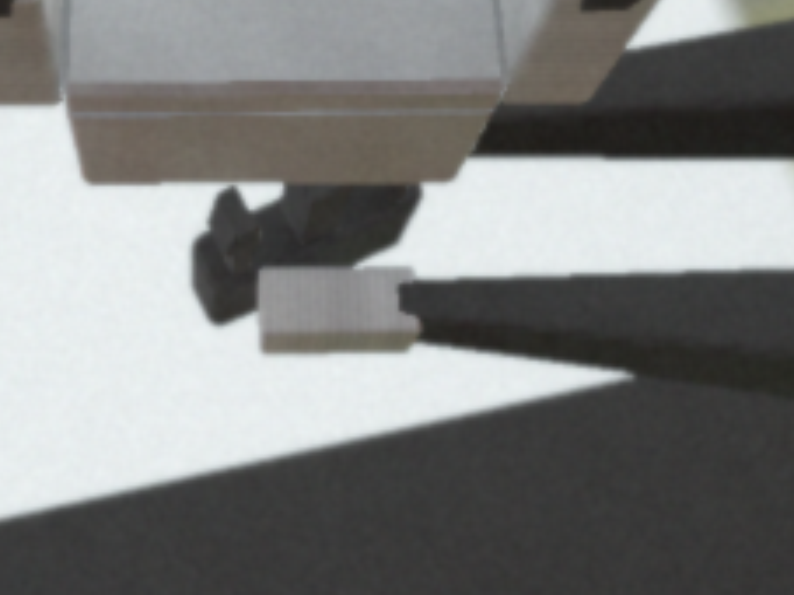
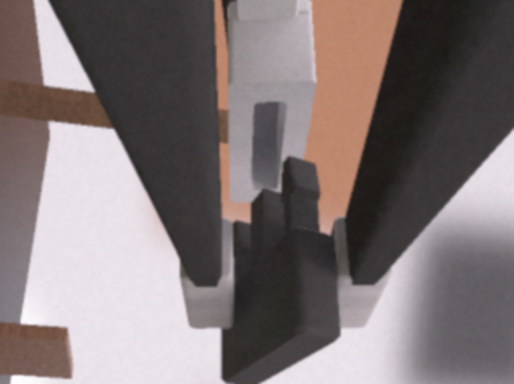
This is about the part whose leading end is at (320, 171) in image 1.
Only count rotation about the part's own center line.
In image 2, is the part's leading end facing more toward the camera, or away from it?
Away

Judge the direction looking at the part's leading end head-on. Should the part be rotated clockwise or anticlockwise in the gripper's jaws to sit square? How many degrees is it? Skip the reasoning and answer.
25 degrees clockwise
